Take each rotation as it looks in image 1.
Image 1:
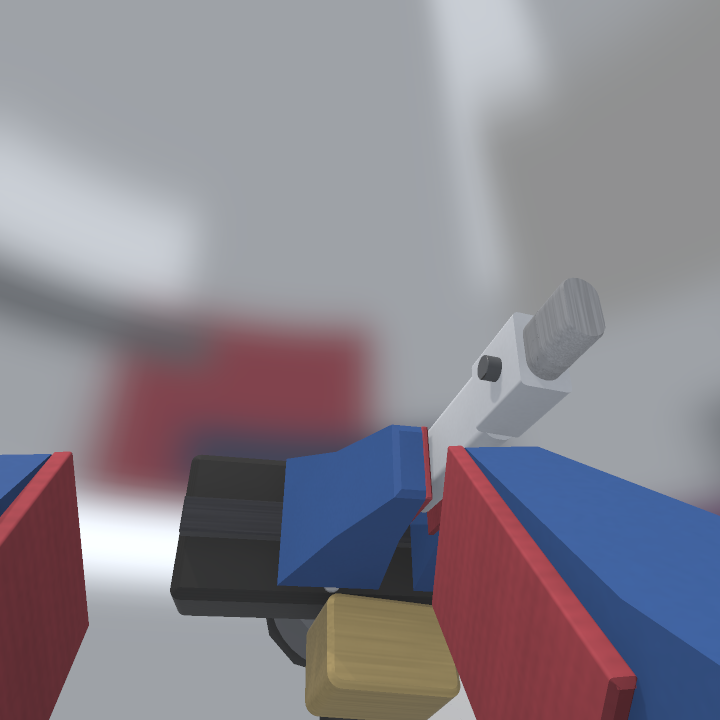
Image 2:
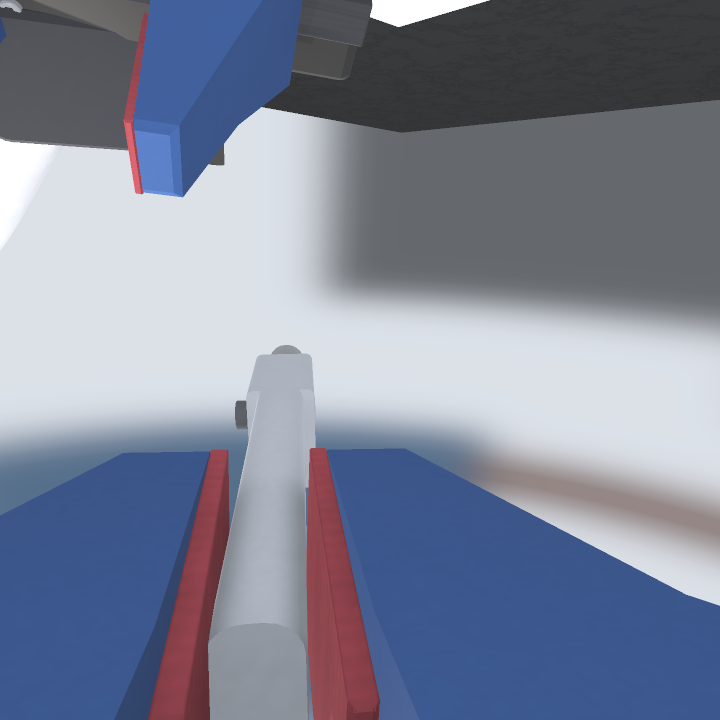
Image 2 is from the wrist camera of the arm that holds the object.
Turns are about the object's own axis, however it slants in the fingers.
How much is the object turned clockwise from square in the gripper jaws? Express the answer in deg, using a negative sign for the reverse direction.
3
